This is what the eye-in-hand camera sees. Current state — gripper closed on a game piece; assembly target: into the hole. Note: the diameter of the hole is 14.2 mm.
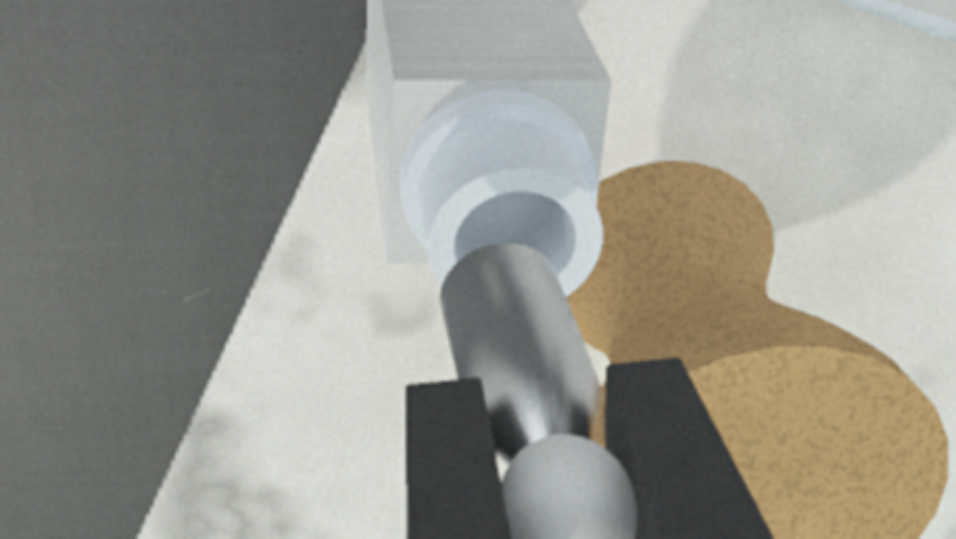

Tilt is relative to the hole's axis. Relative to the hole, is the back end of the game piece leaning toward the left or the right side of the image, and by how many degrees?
Toward the right side, 2 degrees
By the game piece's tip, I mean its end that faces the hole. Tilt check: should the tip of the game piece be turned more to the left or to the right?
right
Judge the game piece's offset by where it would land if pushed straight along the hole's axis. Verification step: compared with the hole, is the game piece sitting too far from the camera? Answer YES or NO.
NO
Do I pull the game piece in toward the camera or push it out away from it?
Push it out away from the camera, 3 mm.
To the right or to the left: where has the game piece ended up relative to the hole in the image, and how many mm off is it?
To the left, 3 mm
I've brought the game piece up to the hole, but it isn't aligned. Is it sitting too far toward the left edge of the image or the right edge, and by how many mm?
The left edge, 3 mm
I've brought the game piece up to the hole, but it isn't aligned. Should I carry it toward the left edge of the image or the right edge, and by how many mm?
The right edge, 3 mm
